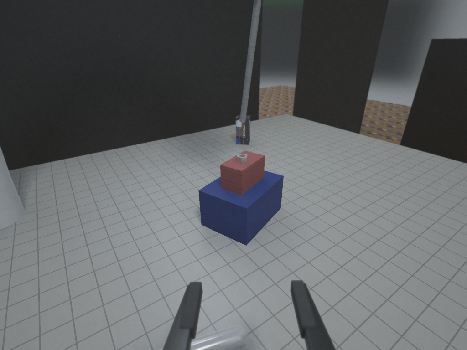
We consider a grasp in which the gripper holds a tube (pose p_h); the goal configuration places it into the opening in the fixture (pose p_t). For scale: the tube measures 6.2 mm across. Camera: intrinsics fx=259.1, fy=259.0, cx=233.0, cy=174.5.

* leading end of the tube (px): (242, 121)
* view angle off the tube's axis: 68°
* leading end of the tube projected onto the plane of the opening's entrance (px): (242, 155)
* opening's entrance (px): (242, 155)
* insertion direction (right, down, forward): [0.01, 0.89, 0.45]
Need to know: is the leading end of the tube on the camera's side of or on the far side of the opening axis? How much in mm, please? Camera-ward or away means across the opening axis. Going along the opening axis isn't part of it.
Unclear from this view: somewhere between 9 mm to the camera's side and 4 mm to the far side. A closer look or another angle would help.
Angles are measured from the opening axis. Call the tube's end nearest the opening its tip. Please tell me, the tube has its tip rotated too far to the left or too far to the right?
Too far to the left.
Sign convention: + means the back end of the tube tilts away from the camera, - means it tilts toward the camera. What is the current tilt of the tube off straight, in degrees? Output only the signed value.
-7
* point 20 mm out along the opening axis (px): (242, 139)
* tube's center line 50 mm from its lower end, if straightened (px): (242, 71)
